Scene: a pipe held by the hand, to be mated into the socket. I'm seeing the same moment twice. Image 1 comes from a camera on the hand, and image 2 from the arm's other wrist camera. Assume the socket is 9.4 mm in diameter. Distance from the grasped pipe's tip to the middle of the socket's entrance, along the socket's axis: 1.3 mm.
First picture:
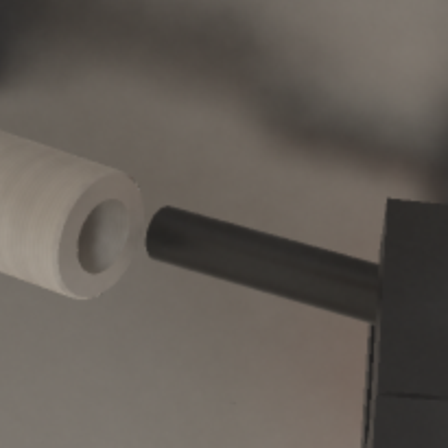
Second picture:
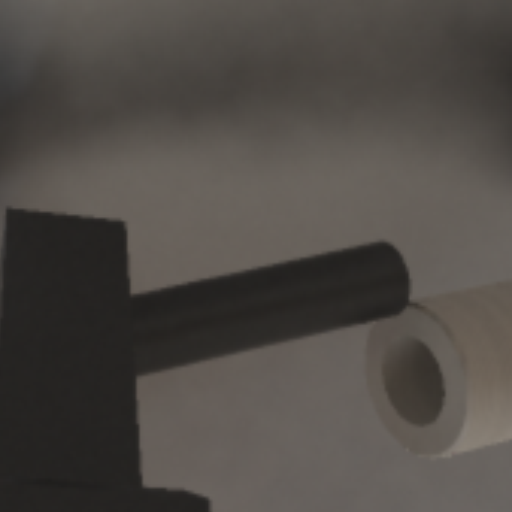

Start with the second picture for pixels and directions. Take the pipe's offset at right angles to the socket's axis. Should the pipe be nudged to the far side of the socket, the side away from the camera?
Yes
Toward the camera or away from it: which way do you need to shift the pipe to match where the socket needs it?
Away
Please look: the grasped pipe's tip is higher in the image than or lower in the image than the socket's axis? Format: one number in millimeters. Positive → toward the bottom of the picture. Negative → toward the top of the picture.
-10.6
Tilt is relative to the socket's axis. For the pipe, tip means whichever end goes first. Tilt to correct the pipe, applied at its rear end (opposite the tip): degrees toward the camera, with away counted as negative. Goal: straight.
4°
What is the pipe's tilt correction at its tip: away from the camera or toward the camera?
The tip needs 4° away from the camera.
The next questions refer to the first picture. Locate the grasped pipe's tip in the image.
(163, 233)
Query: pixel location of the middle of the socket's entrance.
(104, 236)
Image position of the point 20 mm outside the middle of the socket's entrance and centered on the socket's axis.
(257, 290)
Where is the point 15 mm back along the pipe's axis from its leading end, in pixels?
(264, 262)
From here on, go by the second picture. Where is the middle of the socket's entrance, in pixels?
(412, 381)
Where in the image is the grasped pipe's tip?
(386, 278)
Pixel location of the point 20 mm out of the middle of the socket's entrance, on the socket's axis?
(237, 421)
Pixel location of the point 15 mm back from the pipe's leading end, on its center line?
(250, 309)
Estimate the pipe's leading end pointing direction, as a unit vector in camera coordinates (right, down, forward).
[0.95, -0.22, 0.22]
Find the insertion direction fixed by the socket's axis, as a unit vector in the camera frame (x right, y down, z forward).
[0.94, -0.19, 0.28]
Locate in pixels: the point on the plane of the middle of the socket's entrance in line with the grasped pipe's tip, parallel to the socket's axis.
(396, 276)
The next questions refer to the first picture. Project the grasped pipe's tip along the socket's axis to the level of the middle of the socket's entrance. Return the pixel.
(154, 230)
